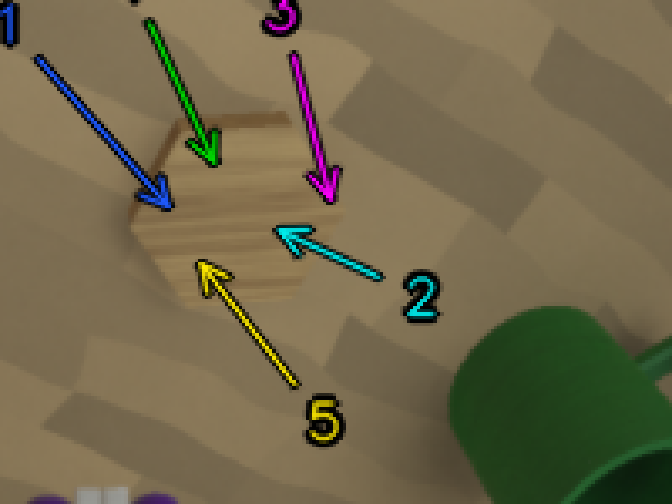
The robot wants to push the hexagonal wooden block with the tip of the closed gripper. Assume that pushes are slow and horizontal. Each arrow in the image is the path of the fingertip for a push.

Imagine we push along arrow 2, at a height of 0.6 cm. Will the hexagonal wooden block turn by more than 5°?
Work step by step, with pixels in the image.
The push goes from (378, 277) to (279, 230).
In the image, it goes mostly left.
The center of mass is at (236, 210).
The push's line passes through the center of mass.
Pushing left, through the center of mass, slides it with almost no turn.
Answer: No.
